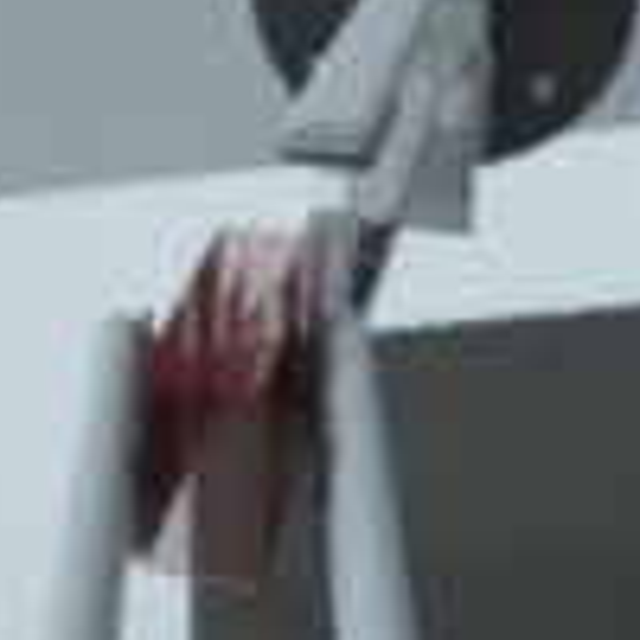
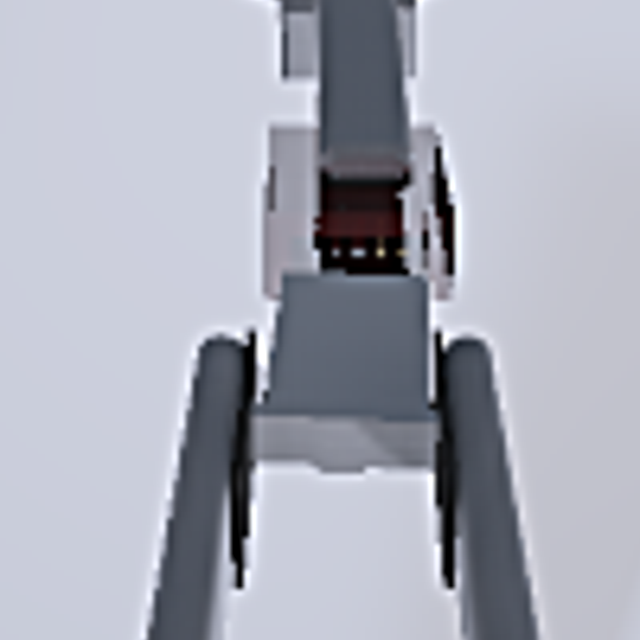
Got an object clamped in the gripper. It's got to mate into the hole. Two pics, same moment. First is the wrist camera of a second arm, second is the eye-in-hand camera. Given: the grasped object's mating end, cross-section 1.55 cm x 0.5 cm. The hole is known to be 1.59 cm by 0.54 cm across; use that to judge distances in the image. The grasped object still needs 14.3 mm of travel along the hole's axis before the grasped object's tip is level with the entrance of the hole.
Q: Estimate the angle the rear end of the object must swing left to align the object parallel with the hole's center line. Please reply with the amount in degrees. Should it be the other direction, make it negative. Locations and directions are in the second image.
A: -5.1
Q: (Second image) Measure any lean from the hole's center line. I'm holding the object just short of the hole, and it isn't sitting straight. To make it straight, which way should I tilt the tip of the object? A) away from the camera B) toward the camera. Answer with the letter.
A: A
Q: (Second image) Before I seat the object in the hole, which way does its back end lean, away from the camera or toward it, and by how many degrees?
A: Away from the camera, by 6.3 degrees.
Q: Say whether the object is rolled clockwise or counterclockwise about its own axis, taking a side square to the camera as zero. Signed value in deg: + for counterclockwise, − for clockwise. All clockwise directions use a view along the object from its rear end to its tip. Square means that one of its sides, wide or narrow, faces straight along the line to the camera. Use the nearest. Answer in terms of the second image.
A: 3.4
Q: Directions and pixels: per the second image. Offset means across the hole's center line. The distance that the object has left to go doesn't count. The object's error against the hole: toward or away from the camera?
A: Toward
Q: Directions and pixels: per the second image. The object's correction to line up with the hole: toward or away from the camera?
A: Away
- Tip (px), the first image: (324, 274)
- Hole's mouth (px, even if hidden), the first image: (270, 324)
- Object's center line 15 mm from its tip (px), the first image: (332, 226)
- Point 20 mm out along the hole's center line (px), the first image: (307, 241)
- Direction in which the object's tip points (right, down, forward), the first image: [-0.10, 0.26, -0.96]
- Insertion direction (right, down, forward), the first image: [-0.22, 0.32, -0.92]
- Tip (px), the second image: (356, 292)
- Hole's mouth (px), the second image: (359, 258)
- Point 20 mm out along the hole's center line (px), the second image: (366, 344)
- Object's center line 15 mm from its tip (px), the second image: (348, 379)
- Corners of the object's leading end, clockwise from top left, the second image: (282, 269), (430, 275), (429, 315), (282, 309)
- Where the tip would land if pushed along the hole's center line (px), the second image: (351, 234)
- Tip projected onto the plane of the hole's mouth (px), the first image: (299, 335)
